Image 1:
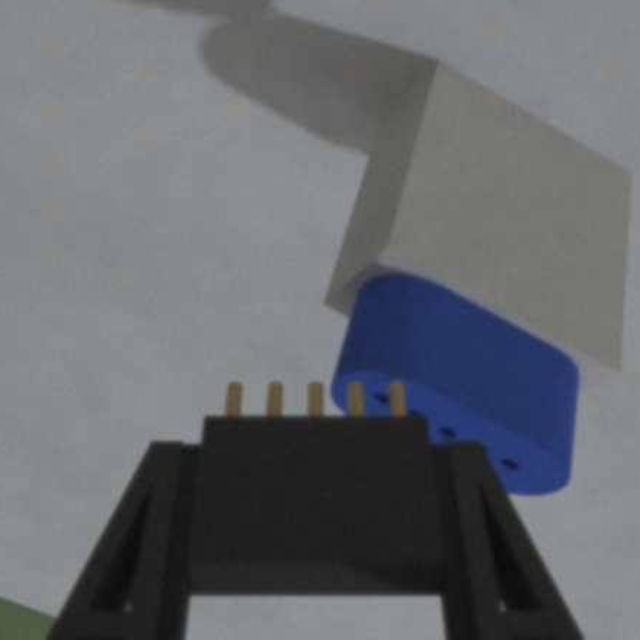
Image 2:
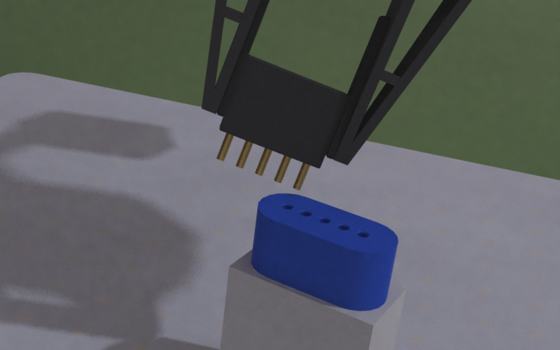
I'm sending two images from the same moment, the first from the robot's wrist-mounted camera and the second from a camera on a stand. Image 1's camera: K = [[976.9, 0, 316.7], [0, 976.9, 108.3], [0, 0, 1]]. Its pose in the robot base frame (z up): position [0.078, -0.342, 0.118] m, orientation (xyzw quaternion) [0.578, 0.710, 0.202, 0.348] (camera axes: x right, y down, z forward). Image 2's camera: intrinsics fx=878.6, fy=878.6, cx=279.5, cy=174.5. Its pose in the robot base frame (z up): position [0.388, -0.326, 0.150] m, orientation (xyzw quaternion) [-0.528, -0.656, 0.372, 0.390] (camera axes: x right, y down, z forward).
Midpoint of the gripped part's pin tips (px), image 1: [315, 386]
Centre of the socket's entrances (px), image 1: [445, 432]
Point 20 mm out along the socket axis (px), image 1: [417, 584]
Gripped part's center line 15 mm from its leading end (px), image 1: [315, 487]
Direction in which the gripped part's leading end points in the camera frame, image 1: [0.00, -0.51, 0.86]
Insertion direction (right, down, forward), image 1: [0.26, -0.69, 0.68]
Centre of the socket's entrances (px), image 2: [324, 220]
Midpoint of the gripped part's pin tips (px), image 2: [258, 174]
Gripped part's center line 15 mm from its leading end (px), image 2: [281, 118]
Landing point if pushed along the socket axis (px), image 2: [256, 189]
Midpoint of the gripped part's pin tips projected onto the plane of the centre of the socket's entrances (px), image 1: [324, 357]
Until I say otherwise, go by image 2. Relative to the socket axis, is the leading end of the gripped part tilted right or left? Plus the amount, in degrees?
14 degrees left
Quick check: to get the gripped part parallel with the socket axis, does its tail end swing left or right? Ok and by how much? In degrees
14 degrees left
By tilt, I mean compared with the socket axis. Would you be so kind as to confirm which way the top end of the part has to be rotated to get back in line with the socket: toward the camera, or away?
Toward
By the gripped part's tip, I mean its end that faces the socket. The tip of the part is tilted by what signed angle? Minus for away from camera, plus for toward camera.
+16°
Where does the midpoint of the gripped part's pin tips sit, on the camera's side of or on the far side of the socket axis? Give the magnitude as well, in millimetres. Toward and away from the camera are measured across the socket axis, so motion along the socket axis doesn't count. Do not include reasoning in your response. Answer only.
11.4 mm to the far side
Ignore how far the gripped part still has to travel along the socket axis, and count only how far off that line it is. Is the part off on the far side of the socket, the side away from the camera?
Yes
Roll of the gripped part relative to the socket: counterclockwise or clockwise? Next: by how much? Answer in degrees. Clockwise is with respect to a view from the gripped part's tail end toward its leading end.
29 degrees counterclockwise
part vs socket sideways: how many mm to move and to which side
17.3 mm, right
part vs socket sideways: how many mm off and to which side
17.3 mm, left
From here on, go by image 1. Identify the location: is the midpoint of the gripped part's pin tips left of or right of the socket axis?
Left
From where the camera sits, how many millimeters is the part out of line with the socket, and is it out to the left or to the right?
17.7 mm, to the left
